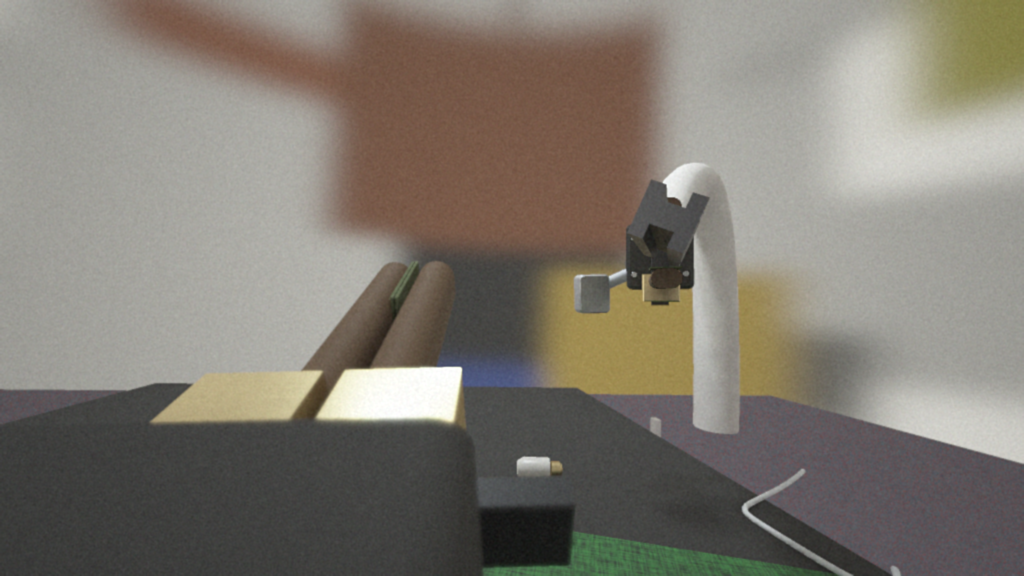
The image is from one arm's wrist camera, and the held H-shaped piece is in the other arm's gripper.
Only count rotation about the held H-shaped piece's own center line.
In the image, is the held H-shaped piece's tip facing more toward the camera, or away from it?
toward

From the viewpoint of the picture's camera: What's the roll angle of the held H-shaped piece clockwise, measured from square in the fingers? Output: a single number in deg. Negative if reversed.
24

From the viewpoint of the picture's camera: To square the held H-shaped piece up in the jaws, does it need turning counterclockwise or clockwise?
counterclockwise
